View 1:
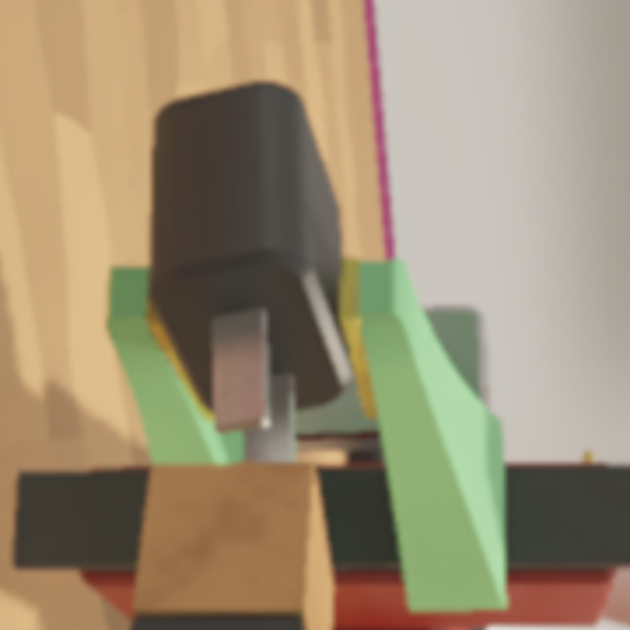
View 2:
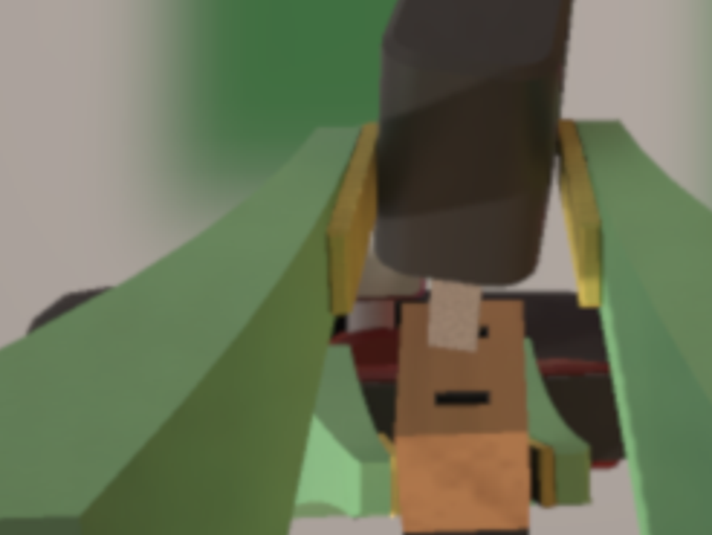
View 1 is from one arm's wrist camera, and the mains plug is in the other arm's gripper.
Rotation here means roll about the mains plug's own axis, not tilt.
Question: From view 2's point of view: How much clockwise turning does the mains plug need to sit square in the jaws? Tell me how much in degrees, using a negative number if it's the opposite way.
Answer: -9

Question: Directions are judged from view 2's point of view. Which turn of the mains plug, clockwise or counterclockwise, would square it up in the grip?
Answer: counterclockwise

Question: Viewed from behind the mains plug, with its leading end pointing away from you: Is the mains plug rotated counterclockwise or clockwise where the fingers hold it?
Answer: clockwise

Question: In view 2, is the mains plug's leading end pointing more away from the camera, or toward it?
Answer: away

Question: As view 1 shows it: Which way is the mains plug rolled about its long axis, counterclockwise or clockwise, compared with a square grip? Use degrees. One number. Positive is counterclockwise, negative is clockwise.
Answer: 9
